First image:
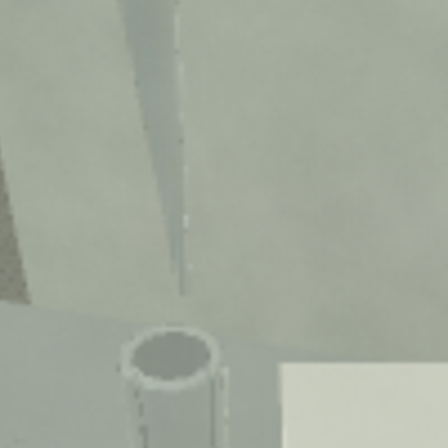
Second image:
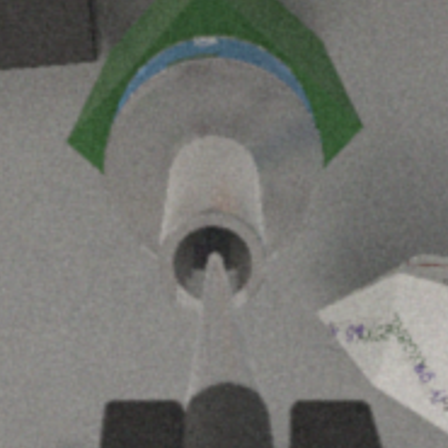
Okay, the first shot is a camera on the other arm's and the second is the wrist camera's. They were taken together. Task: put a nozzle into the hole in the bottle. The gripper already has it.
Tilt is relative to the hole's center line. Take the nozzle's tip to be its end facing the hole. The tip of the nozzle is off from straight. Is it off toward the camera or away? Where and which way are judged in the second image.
toward
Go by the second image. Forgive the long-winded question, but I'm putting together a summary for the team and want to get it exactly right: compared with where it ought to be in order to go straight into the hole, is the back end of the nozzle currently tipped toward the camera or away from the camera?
Away
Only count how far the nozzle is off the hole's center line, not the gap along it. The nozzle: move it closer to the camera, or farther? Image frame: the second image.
Farther
